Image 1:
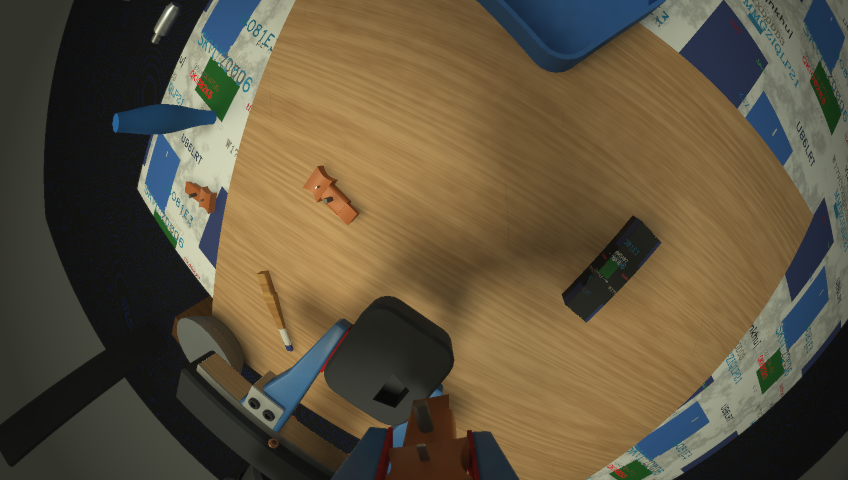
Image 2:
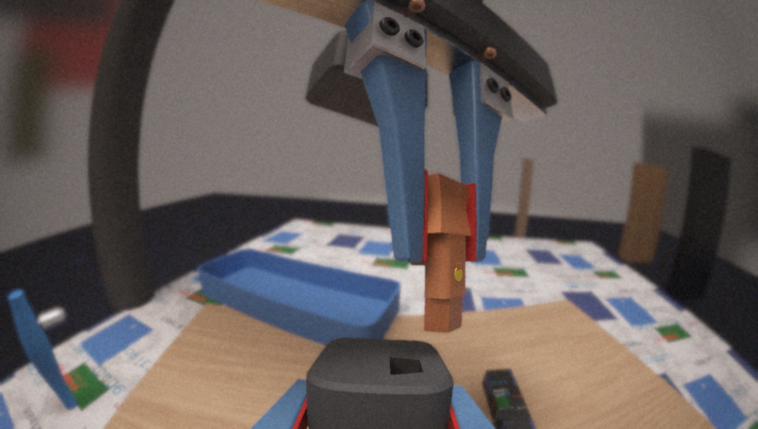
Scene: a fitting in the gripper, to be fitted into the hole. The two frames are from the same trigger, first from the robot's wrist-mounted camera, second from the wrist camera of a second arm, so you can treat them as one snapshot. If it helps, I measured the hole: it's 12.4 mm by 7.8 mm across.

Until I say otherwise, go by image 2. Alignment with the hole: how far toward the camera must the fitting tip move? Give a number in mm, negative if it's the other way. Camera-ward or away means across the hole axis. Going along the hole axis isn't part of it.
9
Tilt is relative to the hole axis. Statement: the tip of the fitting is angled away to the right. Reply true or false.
true
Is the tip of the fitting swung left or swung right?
It's swung right.
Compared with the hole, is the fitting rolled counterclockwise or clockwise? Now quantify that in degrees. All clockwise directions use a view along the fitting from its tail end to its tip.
42° clockwise
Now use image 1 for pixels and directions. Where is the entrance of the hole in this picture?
(392, 393)
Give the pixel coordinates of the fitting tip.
(433, 405)
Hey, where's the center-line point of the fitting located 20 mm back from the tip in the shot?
(430, 443)
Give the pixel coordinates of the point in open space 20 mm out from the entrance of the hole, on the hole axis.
(383, 426)
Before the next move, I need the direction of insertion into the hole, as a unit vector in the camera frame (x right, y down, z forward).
[0.03, 0.01, 1.00]
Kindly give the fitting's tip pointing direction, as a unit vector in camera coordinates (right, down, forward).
[0.06, 0.03, 1.00]
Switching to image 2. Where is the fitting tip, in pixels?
(444, 328)
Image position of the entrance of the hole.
(405, 365)
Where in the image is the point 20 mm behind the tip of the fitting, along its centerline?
(445, 256)
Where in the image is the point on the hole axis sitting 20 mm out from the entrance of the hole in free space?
(409, 287)
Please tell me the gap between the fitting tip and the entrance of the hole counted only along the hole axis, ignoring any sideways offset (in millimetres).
8
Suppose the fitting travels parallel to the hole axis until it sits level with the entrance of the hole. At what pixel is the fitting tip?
(442, 355)
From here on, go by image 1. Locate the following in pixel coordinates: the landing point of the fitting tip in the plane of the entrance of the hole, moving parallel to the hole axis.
(433, 394)
